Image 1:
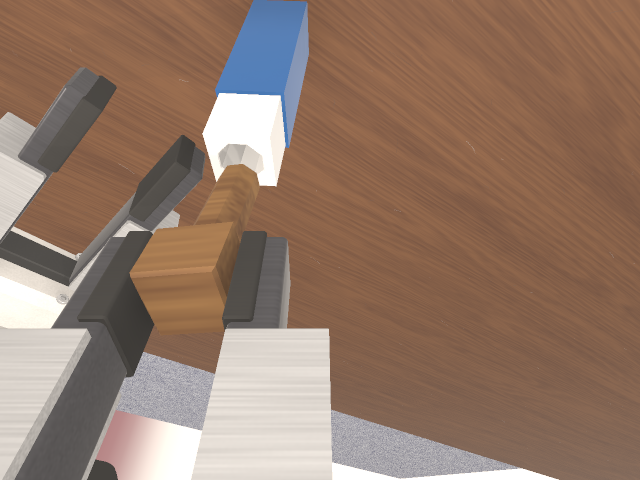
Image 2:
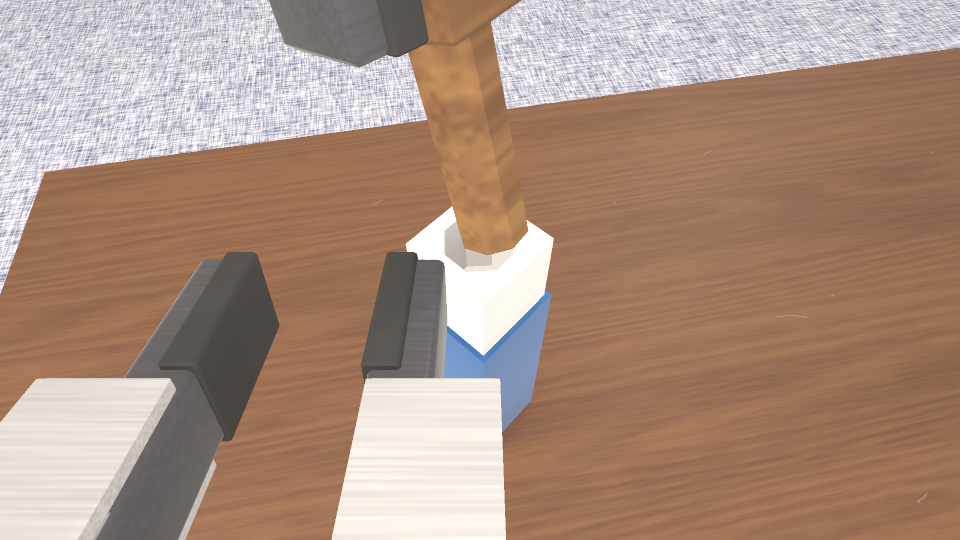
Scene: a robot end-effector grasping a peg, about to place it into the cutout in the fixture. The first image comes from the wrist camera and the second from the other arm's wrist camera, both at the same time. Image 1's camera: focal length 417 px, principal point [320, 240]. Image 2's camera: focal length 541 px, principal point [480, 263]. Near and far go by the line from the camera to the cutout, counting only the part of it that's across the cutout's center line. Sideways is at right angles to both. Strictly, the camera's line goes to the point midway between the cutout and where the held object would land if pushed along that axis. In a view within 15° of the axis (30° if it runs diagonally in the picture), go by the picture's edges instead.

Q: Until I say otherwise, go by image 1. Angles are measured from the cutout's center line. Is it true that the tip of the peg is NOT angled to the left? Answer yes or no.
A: yes

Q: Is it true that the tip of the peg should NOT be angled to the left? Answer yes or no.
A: no

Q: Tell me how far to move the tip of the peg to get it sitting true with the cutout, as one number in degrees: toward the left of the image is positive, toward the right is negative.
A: 4°

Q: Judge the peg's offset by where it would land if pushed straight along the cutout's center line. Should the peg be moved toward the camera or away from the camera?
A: toward the camera

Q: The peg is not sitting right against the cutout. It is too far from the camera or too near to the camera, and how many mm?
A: Too far from the camera, by 4 mm.

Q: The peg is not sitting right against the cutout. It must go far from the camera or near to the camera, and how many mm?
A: Near to the camera, by 4 mm.

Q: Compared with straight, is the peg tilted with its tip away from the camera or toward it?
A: It's tilted with its tip away from the camera.

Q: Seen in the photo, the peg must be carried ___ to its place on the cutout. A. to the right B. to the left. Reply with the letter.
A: B
